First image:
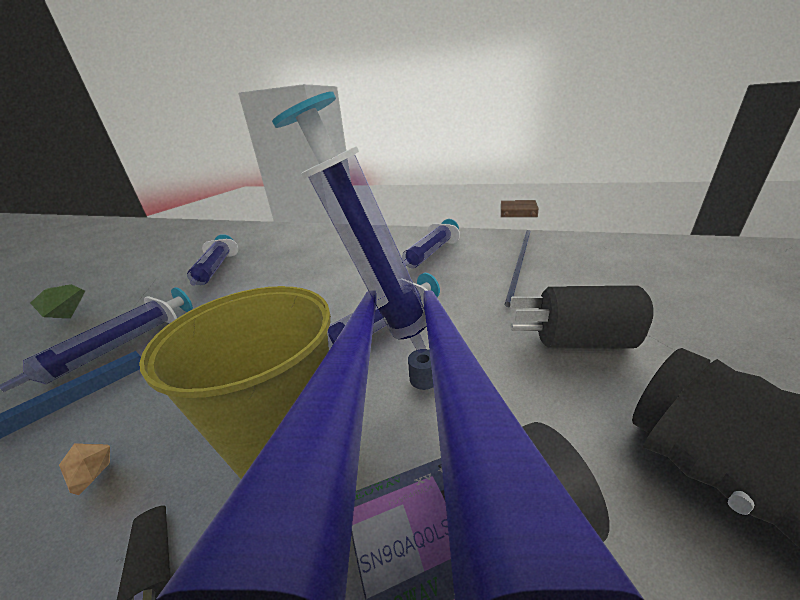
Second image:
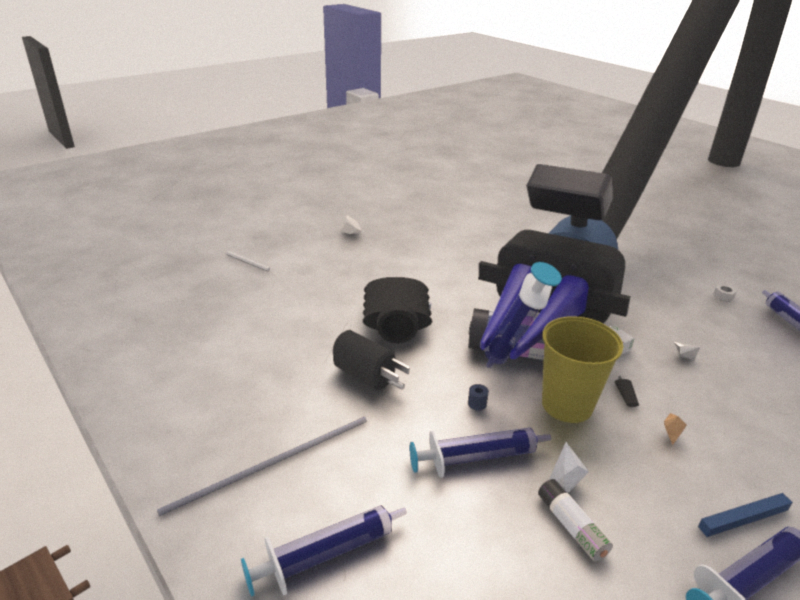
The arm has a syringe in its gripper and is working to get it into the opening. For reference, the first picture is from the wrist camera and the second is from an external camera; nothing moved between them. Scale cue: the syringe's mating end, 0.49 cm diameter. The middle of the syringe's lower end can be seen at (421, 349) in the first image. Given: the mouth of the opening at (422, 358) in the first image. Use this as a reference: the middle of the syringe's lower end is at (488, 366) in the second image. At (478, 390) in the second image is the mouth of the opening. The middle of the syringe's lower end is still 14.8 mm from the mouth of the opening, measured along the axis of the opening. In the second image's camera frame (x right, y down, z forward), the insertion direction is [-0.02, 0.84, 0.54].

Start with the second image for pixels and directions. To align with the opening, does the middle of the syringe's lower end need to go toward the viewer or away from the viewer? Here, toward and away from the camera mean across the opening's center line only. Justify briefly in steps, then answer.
The second image: tip at (488, 366), opening at (478, 390)
The first image: tip at (421, 349), opening at (422, 358)
Let g be the gap along the axis, d the offset away from the second image's camera, and s the offset to the right in the second image
s ≈ 4.8 mm
In the second image it looks 18.1 mm out along the axis: 0.75 g + 0.66 d = 18.1
In the first image it looks 3.6 mm out along the axis: 0.76 g - 0.6 d - 0.25 s = 3.6
Solving: g = 14.7 mm, d = 10.7 mm
Answer: Toward
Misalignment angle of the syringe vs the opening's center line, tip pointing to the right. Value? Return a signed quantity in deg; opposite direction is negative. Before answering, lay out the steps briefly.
Tip at (488, 366)
50 mm back along its center line: (517, 320)
If it were straight, that would be at (496, 308)
The difference has a component of 22.0 px to the right
At about 1.51 px/mm, that's 22.0 / 1.51 = 14.6 mm
Its back end leans asin(14.6 / 50) = 17° that way, so its tip points to the left
Answer: -17
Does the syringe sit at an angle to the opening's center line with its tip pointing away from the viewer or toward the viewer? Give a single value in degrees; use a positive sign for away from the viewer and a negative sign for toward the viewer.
8
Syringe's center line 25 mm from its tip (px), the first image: (397, 301)
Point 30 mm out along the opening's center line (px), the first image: (420, 304)
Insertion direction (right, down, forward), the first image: [0.08, 0.86, 0.50]
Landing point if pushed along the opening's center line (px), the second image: (486, 381)
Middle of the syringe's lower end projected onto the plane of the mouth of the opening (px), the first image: (423, 376)
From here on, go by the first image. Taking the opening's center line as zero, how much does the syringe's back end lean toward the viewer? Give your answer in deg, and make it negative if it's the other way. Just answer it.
-1
